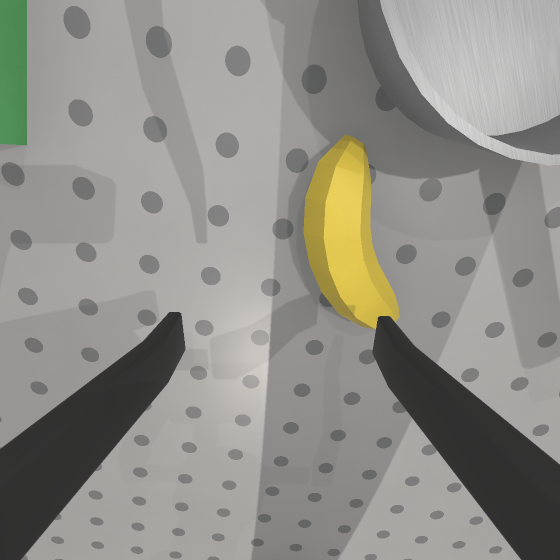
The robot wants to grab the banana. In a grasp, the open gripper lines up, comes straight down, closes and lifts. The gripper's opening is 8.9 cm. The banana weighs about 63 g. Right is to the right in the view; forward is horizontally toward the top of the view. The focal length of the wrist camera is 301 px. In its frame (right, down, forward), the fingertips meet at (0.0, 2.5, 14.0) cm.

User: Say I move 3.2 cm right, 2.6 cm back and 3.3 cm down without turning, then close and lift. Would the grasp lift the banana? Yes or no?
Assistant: No

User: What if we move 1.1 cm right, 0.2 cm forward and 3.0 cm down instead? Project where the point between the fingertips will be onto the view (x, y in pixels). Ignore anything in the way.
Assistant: (300, 301)
